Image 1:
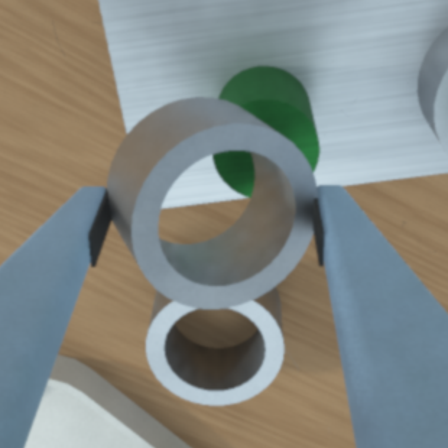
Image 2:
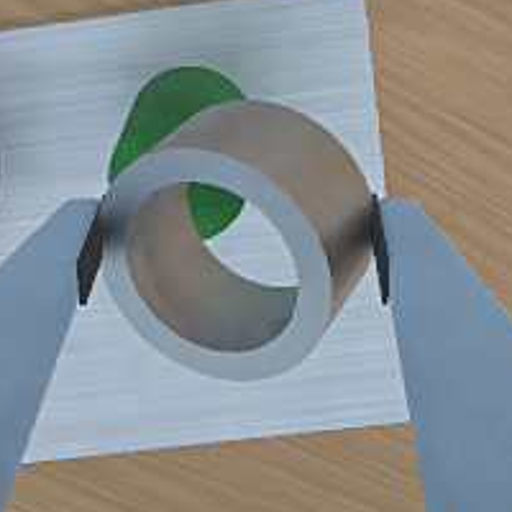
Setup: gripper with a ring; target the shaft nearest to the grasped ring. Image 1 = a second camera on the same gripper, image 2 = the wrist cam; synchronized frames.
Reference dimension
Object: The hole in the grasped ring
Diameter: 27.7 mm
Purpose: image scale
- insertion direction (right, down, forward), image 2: [0.02, -0.41, 0.91]
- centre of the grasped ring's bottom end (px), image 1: x=194, y=183
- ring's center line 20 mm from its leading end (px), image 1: x=228, y=219
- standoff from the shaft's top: 15.4 mm
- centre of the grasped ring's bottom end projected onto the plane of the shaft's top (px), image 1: x=198, y=156
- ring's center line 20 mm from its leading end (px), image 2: x=210, y=268
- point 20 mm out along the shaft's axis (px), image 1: x=267, y=186
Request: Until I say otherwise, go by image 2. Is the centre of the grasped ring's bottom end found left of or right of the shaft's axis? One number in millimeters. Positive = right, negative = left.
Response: 14.9
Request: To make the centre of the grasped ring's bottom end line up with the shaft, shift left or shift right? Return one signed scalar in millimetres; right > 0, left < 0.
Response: -14.9
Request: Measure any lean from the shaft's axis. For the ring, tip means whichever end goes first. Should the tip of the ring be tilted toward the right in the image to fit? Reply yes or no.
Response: no
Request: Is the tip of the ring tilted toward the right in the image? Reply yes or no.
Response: yes
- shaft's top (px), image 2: x=178, y=180
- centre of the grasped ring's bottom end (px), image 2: x=264, y=210
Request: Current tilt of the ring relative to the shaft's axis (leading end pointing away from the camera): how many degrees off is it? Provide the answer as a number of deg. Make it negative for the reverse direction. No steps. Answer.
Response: -6
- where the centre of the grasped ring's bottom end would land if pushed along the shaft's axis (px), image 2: x=266, y=173
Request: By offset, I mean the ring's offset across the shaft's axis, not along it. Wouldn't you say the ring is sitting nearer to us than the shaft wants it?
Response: Yes
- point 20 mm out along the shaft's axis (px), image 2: x=166, y=230
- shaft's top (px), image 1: x=265, y=151
